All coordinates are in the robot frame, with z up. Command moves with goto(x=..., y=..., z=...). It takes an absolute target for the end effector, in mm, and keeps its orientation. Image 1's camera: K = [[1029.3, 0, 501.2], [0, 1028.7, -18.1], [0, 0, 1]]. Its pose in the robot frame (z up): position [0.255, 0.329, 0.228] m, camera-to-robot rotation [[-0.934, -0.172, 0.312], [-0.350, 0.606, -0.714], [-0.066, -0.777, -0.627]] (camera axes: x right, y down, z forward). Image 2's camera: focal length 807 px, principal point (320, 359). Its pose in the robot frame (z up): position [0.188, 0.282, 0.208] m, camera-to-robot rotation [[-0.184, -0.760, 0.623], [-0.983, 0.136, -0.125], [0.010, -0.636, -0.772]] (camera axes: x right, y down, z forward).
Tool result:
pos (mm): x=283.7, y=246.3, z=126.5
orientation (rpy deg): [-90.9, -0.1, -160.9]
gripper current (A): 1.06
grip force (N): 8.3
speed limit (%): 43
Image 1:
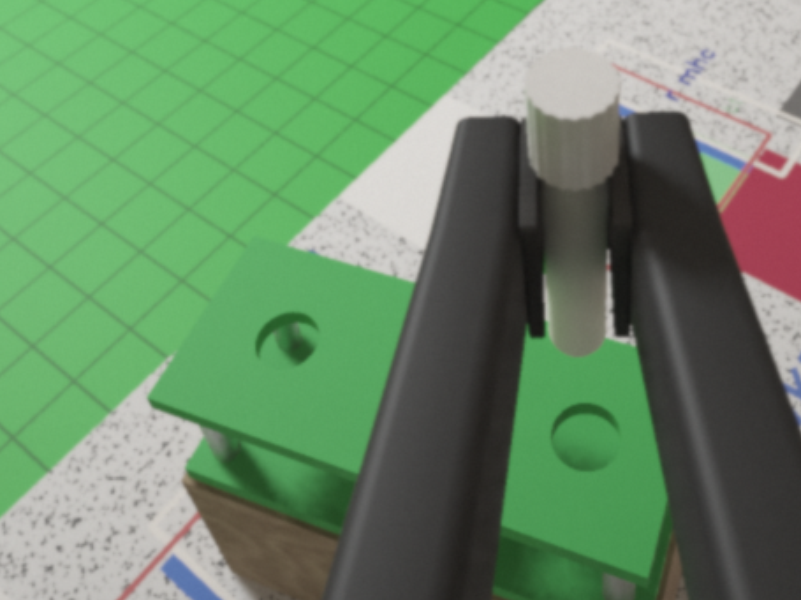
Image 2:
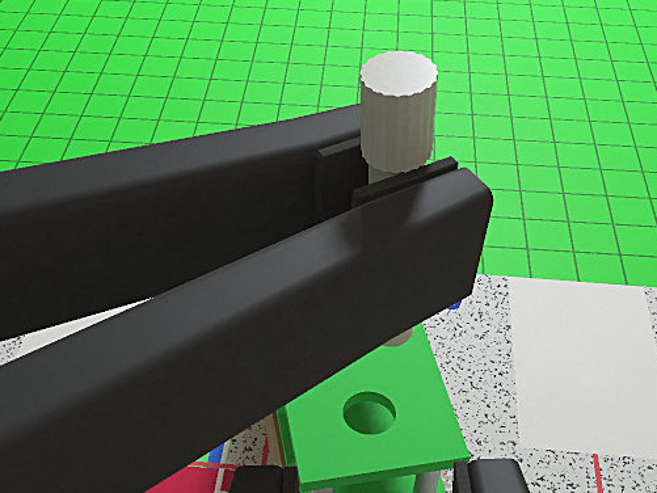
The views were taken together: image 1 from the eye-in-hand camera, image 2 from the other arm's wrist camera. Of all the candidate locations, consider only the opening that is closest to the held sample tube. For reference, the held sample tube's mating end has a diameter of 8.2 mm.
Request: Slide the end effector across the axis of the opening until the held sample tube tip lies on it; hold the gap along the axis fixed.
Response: goto(x=281.8, y=249.6, z=126.5)
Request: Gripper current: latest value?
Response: 1.06 A
